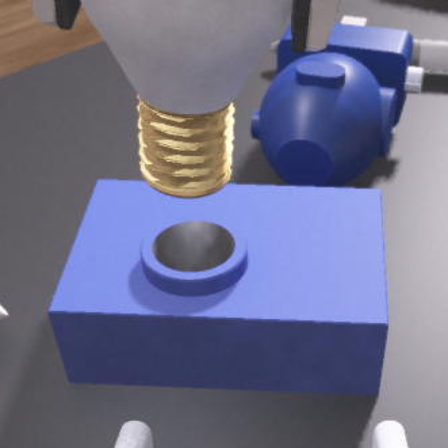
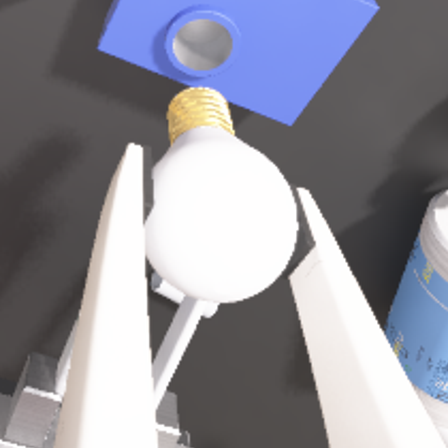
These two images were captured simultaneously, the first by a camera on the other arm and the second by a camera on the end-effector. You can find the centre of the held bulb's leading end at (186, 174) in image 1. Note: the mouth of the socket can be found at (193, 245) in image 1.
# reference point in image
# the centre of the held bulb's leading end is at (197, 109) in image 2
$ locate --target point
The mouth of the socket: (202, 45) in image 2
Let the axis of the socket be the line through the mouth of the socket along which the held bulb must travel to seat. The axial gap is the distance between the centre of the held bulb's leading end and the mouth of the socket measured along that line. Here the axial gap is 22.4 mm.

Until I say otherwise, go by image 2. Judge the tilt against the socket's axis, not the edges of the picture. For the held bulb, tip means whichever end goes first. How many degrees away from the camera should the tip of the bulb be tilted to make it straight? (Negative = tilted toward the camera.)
3°
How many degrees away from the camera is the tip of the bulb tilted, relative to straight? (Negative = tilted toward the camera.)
-3°
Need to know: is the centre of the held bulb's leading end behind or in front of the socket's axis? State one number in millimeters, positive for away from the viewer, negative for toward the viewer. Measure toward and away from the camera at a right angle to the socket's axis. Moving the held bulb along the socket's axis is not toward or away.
+7
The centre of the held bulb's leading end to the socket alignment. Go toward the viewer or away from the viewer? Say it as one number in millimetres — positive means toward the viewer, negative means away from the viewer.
+7
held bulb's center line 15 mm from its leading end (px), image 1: (186, 99)
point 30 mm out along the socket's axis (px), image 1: (180, 116)
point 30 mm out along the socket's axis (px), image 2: (206, 103)
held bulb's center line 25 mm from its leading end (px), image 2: (208, 175)
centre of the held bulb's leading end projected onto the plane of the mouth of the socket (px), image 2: (195, 66)
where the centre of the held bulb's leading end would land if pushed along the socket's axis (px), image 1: (195, 268)
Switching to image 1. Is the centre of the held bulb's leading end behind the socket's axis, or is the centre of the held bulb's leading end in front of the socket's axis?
in front
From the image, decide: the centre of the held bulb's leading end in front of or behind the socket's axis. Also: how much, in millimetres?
in front, 8 mm
